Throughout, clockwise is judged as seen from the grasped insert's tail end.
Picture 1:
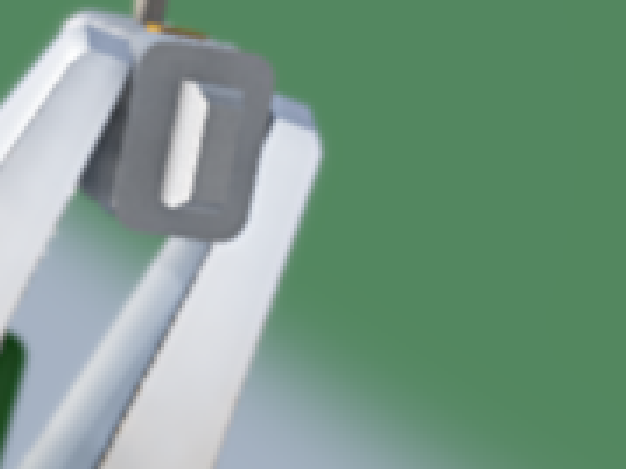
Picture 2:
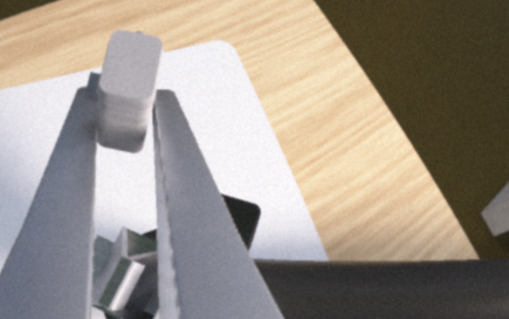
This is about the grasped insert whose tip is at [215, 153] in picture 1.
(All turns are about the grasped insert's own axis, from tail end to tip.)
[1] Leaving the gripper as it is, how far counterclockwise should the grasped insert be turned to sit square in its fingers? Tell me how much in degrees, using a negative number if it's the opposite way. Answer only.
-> +11

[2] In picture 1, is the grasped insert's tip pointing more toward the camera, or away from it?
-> toward
